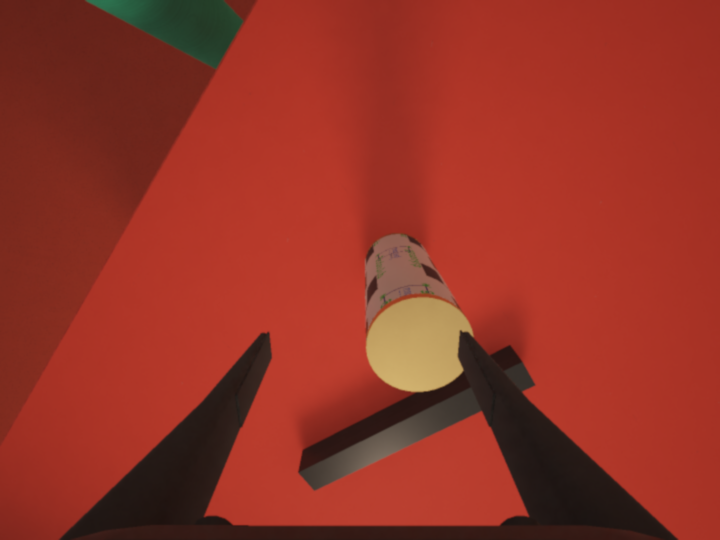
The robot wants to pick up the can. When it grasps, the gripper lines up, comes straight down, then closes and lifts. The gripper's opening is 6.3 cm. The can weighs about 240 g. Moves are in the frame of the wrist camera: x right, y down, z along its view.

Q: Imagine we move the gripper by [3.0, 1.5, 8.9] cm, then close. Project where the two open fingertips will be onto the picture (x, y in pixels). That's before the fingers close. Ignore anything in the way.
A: [360, 338] and [468, 338]

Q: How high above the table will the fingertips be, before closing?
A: 10.4 cm

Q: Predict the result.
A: It's held firmly, and lifts cleanly.
